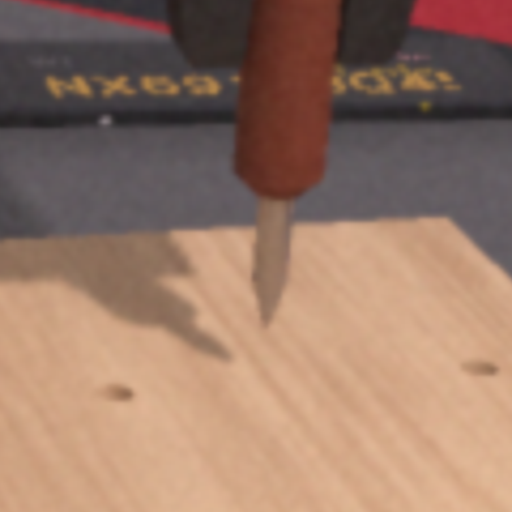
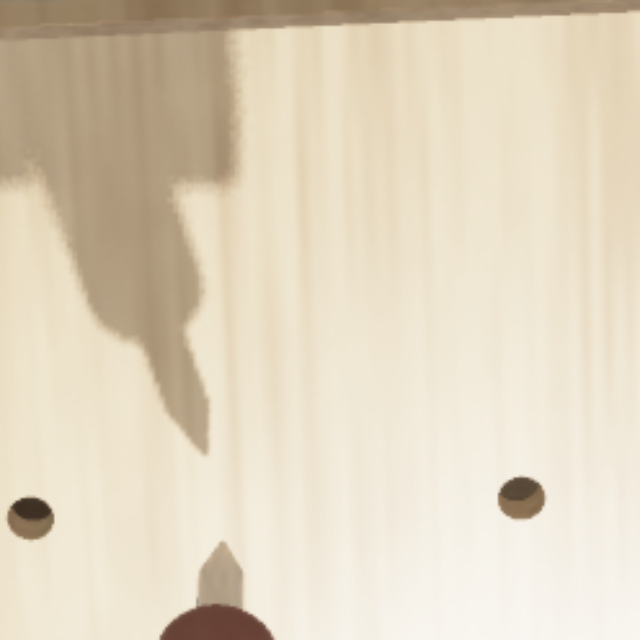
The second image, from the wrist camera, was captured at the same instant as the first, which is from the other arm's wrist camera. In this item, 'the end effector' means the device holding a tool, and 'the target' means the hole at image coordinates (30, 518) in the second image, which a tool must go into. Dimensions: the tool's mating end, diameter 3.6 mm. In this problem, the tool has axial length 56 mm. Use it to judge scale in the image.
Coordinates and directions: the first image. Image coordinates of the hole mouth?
[114, 392]

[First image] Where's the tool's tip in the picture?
[265, 328]

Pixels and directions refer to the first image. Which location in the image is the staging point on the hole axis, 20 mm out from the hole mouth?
[128, 210]

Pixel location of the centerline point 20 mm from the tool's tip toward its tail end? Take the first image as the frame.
[280, 146]

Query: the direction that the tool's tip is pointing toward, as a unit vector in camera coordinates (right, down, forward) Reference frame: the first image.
[-0.04, 0.87, 0.49]

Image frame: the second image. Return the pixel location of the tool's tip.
[222, 543]

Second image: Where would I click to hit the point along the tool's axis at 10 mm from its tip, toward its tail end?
[219, 608]

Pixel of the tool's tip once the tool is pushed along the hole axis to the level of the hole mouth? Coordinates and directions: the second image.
[222, 508]

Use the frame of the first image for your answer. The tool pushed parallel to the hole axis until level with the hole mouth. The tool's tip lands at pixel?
[260, 382]

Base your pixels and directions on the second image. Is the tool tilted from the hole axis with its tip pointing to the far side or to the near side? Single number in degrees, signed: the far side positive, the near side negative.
-1

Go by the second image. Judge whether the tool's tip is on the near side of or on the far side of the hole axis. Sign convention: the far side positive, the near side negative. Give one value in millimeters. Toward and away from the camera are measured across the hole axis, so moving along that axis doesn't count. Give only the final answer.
-2.1

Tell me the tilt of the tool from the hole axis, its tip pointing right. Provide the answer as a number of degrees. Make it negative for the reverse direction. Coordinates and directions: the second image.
1

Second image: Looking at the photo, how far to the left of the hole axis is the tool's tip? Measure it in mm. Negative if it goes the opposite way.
-15.8

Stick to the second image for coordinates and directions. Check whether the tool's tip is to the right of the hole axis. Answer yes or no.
yes

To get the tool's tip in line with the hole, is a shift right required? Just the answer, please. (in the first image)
no

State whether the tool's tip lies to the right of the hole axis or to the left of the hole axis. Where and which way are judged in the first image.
right
